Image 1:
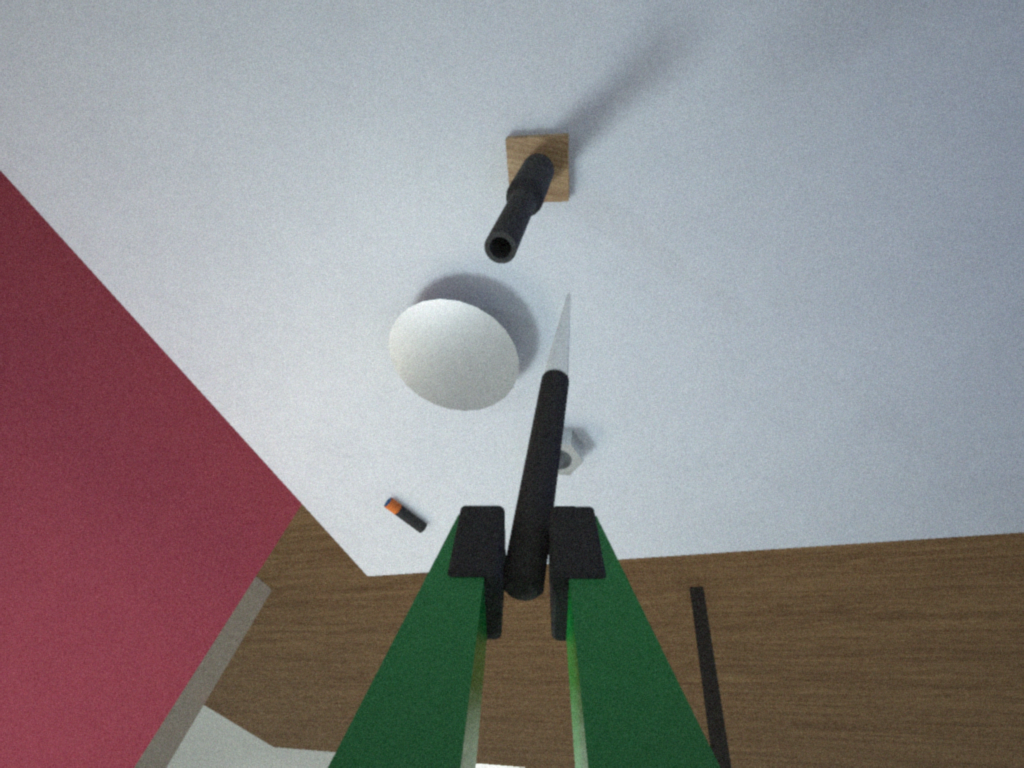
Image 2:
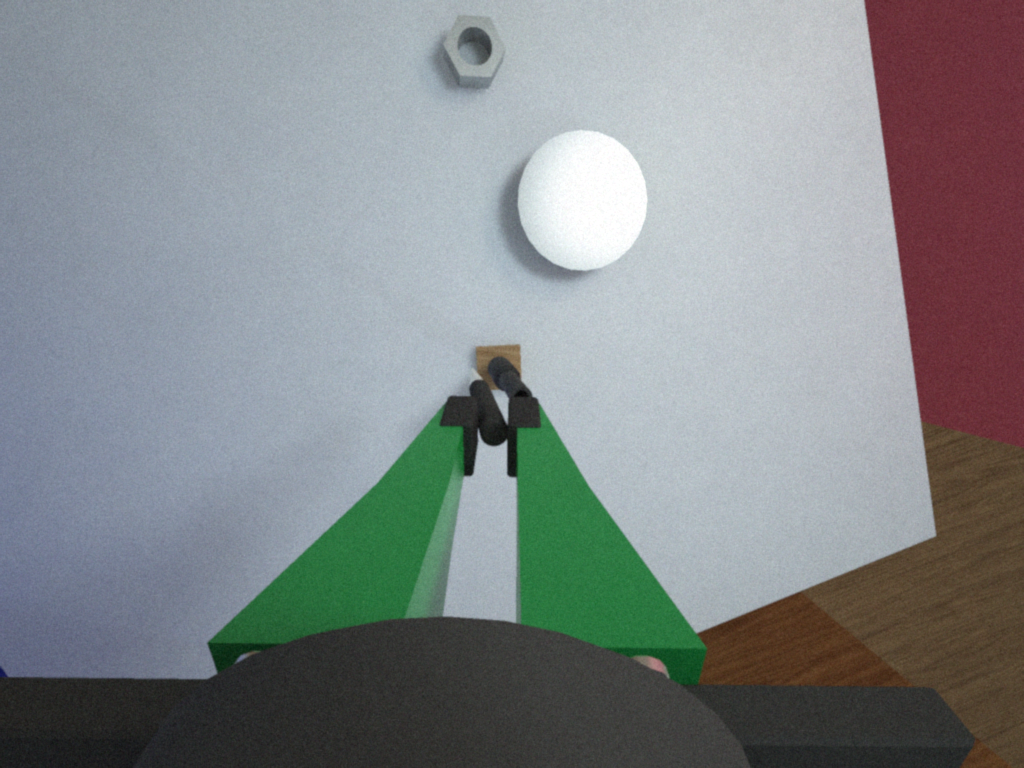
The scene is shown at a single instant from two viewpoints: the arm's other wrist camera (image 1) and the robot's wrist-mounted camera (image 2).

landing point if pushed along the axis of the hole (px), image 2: [472, 368]
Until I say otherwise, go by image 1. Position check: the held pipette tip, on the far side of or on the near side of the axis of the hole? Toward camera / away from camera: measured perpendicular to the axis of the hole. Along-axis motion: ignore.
far side
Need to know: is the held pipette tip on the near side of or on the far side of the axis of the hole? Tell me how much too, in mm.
7.3 mm to the far side
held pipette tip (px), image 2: [472, 369]
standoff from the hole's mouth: 3.1 mm
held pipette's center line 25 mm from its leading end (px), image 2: [475, 378]
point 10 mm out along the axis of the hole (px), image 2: [524, 401]
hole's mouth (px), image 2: [521, 397]
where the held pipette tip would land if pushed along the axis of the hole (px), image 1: [569, 290]
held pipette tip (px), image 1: [569, 294]
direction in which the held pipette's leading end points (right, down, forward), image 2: [-0.14, -0.19, 0.97]
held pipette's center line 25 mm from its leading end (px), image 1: [563, 332]
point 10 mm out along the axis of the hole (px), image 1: [494, 259]
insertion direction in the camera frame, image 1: [0.16, -0.61, 0.78]
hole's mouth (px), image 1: [500, 247]
